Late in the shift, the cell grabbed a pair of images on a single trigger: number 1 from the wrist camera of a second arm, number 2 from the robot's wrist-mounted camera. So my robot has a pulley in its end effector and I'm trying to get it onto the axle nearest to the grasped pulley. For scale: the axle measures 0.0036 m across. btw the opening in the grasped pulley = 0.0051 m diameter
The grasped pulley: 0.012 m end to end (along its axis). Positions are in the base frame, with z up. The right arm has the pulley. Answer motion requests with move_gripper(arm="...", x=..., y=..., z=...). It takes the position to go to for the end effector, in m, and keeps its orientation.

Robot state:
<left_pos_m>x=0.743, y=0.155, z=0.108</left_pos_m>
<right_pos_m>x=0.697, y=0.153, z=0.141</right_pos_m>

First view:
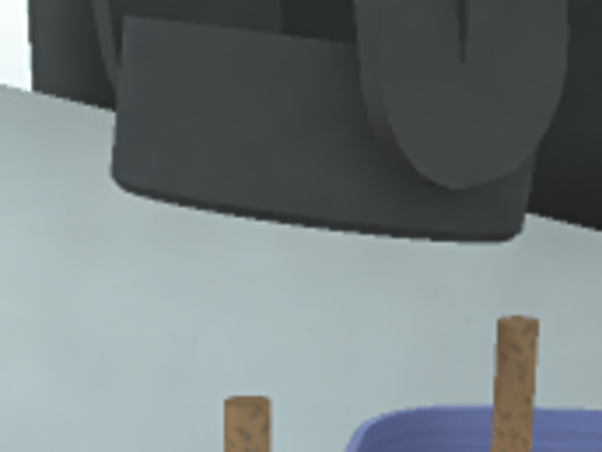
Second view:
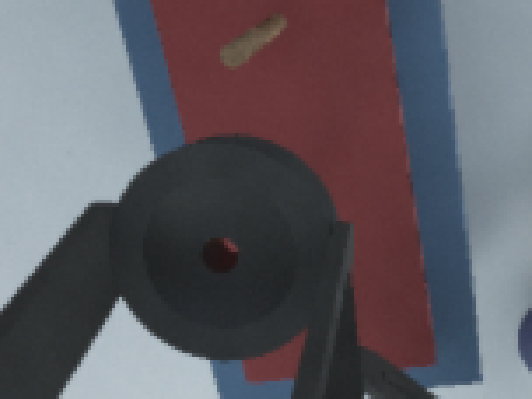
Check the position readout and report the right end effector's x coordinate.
0.697 m

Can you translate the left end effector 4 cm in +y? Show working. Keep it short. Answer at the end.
Now at x=0.743, y=0.155, z=0.108
Move by x=0.000, y=0.040, z=0.000
x: 0.743 + 0.000 = 0.743
y: 0.155 + 0.040 = 0.195
z: 0.108 + 0.000 = 0.108
So: move_gripper(arm="left", x=0.743, y=0.195, z=0.108)
